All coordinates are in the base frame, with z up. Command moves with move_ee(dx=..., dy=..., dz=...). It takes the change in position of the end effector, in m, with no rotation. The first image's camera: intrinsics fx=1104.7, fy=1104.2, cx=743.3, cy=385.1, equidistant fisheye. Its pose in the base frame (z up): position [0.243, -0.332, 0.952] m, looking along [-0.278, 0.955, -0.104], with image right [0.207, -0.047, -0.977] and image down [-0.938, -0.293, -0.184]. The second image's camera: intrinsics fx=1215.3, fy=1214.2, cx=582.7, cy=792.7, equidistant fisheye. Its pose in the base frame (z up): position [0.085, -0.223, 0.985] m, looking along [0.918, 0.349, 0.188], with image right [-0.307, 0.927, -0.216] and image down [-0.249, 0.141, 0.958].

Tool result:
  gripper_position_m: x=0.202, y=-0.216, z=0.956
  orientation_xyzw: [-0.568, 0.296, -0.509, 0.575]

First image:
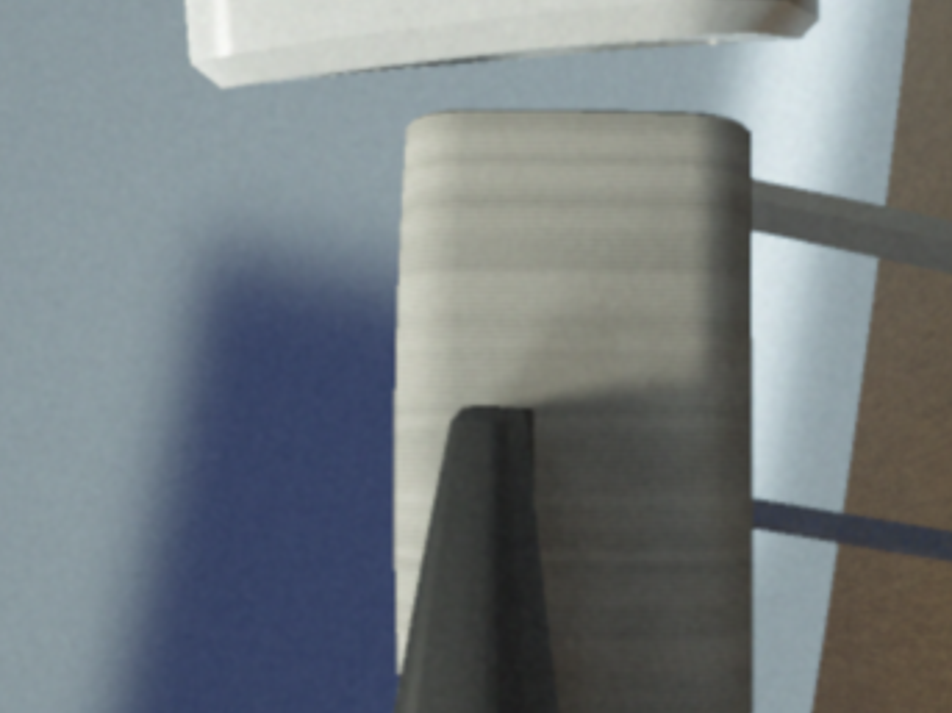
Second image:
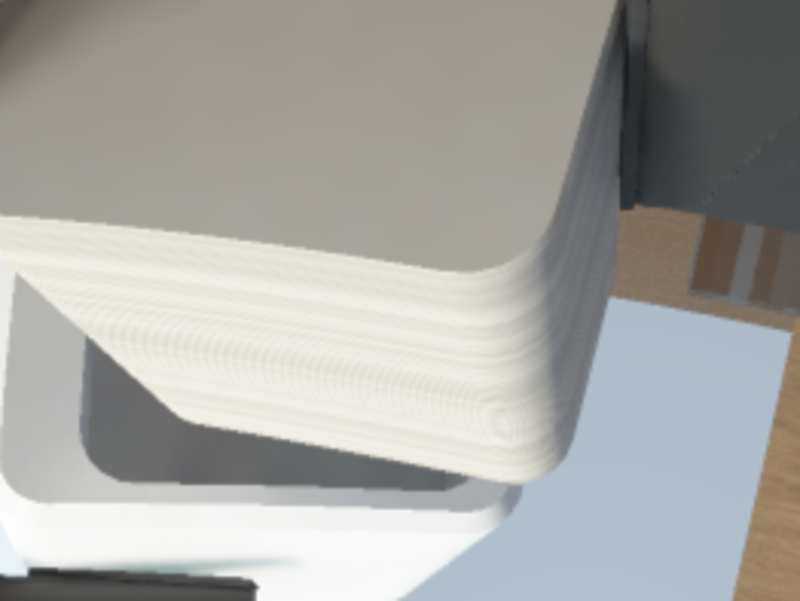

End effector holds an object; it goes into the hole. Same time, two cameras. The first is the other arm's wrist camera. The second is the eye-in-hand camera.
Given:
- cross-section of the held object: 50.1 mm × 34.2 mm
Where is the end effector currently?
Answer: x=0.202, y=-0.216, z=0.956
